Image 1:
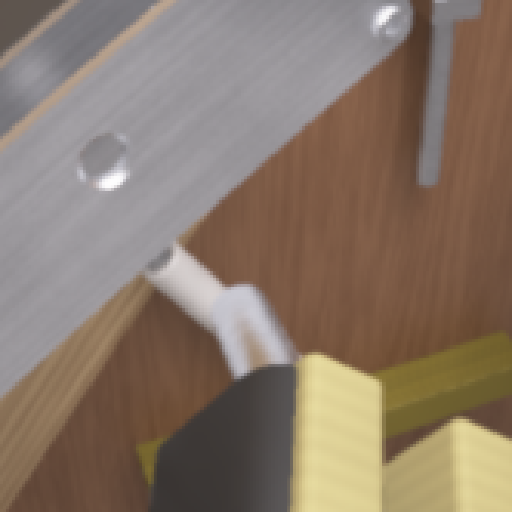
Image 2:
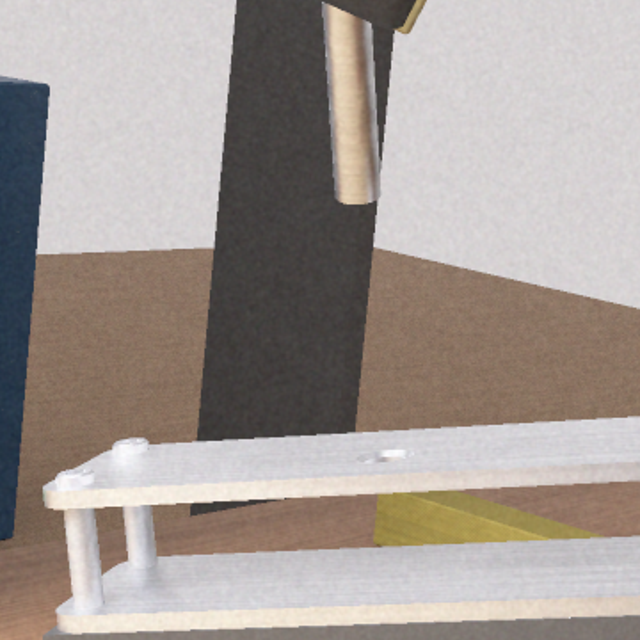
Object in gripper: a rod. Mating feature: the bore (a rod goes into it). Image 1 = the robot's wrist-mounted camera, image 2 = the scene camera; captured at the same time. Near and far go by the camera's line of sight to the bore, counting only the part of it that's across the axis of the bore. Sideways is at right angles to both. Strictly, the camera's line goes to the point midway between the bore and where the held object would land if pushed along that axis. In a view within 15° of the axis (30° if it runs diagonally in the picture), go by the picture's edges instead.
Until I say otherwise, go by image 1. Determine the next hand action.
Tilt the rod's rear end 8° to the right and 20° further from the camera, pivoting on its tip. Then guide it straight in.

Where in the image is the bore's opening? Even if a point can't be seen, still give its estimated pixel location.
x=106, y=161

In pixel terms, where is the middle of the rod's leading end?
x=240, y=313

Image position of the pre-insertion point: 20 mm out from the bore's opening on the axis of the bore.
x=160, y=223

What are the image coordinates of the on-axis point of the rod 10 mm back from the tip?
x=258, y=350

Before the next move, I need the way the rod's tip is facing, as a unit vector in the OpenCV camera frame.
[-0.28, -0.34, 0.90]

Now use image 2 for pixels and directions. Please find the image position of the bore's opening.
x=384, y=456

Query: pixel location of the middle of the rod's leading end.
x=358, y=195

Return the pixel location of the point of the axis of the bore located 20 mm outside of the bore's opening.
x=372, y=334

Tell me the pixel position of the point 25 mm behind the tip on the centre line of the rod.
x=349, y=49

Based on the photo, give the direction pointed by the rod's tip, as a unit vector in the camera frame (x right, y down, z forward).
[0.04, 0.92, 0.39]

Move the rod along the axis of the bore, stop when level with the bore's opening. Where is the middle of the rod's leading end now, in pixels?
x=384, y=456

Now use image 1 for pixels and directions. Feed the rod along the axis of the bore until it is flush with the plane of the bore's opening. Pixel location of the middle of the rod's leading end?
x=106, y=161

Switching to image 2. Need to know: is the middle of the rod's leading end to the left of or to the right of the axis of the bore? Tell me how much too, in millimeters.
0.0 mm
